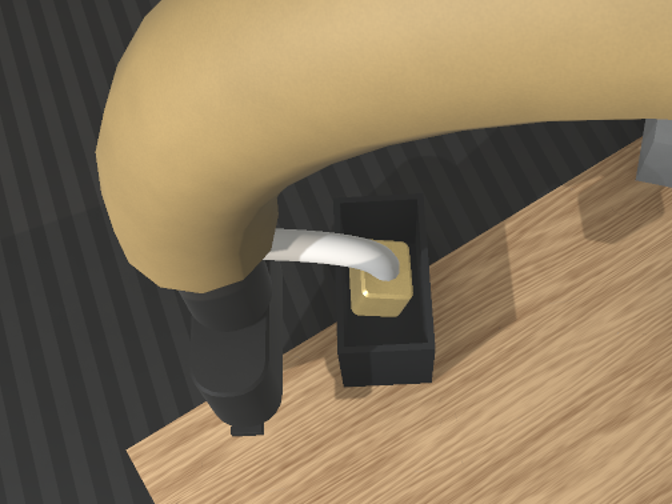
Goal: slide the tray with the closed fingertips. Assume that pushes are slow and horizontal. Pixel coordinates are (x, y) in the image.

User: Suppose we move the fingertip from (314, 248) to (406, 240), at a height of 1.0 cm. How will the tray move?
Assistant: It slides, and turns clockwise by about 45° (seen from above).
